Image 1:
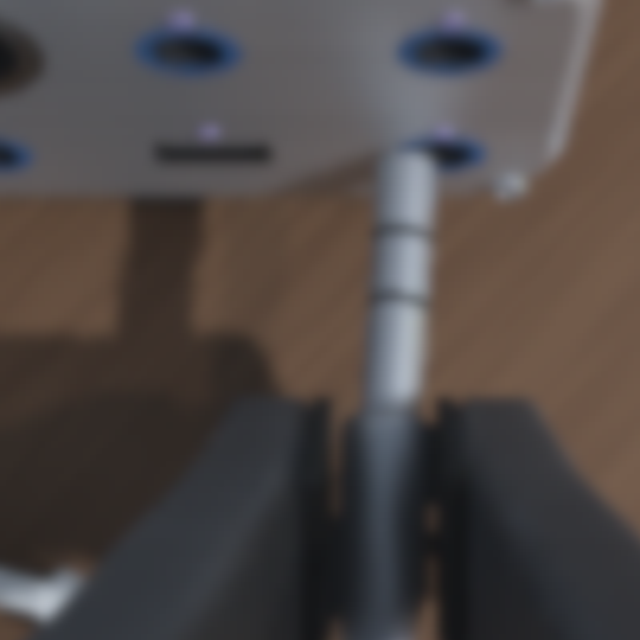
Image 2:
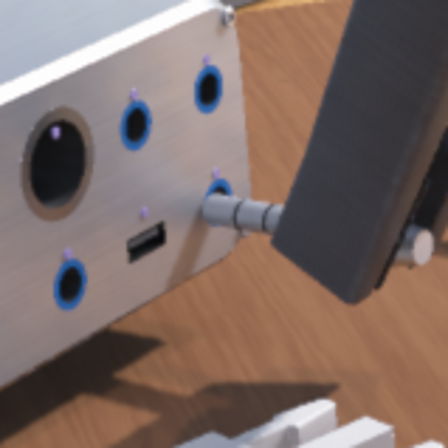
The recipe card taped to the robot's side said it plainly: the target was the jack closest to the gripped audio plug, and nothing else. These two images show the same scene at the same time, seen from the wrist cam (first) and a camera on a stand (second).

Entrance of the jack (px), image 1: [440, 154]
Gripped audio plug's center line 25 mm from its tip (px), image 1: [392, 379]
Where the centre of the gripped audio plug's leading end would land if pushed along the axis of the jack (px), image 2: [208, 208]
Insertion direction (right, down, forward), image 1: [0.00, -0.98, 0.22]
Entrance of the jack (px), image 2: [218, 202]
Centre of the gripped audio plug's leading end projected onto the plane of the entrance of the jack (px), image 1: [407, 154]
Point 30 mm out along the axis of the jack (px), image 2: [338, 222]
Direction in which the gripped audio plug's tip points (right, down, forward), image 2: [-0.79, -0.09, 0.61]

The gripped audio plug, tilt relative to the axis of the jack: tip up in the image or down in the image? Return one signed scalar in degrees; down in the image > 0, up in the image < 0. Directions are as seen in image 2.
-1

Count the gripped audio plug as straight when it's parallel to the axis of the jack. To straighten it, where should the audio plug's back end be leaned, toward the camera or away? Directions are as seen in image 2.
It should be leaned away from the camera.

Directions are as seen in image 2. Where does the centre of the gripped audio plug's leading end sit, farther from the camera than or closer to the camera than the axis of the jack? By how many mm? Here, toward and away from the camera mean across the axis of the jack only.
3 mm closer

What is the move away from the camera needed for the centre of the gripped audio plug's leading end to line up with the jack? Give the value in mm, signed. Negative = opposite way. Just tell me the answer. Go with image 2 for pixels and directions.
3
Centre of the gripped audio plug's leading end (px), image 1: [407, 157]

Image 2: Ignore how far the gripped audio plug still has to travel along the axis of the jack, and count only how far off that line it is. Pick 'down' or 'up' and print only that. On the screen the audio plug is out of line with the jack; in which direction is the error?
down
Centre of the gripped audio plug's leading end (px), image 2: [209, 208]
